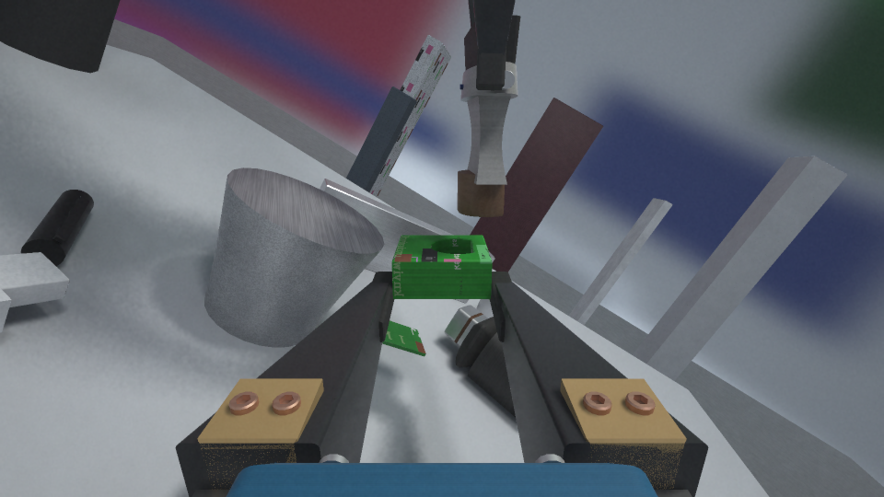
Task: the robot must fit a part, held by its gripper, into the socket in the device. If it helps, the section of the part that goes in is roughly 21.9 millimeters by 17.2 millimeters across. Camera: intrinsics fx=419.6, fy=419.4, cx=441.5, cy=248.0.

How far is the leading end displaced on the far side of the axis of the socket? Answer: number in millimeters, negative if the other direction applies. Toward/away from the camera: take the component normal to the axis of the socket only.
+1.1

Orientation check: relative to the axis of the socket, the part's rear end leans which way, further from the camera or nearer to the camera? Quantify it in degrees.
Further, 1°

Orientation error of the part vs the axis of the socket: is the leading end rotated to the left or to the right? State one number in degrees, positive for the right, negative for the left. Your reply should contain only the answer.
0

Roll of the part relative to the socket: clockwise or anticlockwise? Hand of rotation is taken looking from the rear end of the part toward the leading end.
Anticlockwise

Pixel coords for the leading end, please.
x=483, y=211

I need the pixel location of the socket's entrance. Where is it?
x=457, y=245

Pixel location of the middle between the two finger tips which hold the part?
x=487, y=101

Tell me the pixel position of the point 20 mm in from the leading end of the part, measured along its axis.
x=485, y=162

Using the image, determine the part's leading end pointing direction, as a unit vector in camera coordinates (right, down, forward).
[0.00, 0.96, 0.28]

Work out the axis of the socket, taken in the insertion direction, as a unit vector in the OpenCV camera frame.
[0.00, 0.96, 0.30]

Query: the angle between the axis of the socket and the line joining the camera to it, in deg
73°

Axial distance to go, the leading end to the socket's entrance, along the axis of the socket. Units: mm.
14.4 mm

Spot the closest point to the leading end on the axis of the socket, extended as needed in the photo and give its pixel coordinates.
x=457, y=212

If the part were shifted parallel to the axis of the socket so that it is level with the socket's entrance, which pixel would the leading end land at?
x=482, y=245

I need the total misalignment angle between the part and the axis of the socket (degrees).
1°
